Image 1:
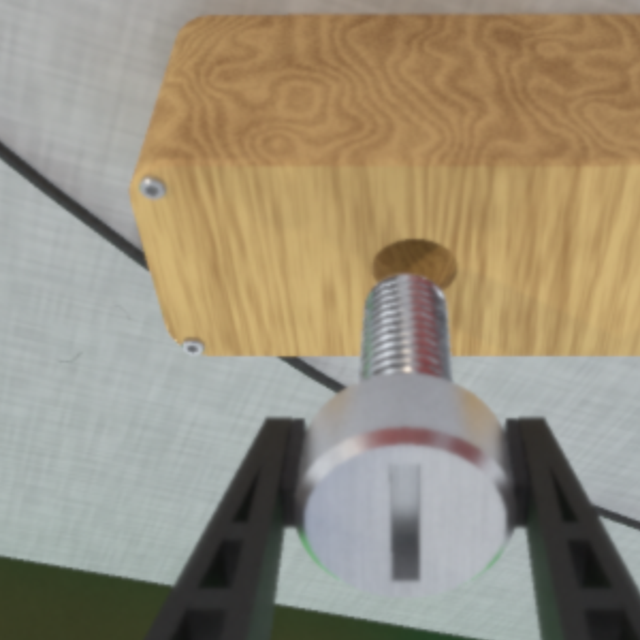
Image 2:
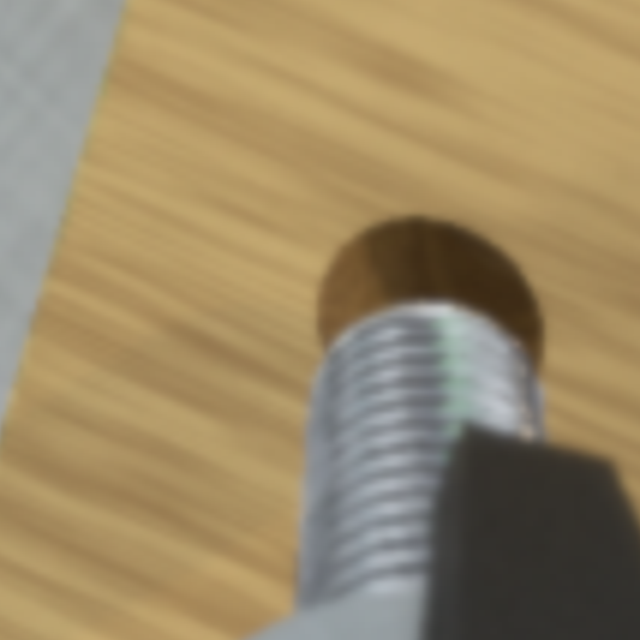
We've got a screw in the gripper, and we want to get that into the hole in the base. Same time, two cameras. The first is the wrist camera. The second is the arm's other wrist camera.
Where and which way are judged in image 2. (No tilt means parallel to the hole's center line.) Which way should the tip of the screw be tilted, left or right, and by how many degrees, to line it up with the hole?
Right, 17 degrees
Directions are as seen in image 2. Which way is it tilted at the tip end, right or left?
left
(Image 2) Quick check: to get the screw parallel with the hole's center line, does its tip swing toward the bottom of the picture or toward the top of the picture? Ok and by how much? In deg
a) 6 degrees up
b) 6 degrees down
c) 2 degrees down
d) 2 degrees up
b
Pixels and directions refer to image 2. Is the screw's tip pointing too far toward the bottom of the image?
No
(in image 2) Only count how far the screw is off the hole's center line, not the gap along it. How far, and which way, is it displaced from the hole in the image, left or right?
4 mm right
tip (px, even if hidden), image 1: (405, 307)
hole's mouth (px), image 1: (414, 269)
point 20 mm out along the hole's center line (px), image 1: (415, 347)
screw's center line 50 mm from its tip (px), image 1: (405, 490)
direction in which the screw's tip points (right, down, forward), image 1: [0.00, -0.45, 0.89]
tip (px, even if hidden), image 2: (425, 400)
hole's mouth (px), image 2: (429, 328)
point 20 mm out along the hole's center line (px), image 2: (341, 446)
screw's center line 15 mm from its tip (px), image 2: (426, 525)
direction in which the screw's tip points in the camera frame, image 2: [0.00, -0.45, 0.89]
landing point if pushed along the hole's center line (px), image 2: (478, 325)
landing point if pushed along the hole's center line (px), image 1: (405, 257)
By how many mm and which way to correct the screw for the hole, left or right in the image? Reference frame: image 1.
2 mm right
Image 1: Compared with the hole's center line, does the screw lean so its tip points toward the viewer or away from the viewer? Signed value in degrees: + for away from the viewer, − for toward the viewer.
18
